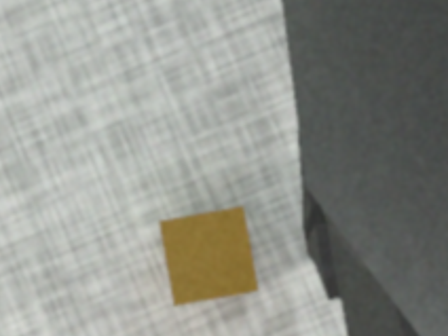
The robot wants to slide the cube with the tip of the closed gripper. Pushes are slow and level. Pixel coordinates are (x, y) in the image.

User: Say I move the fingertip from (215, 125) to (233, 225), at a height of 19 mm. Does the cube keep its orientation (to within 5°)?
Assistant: No.
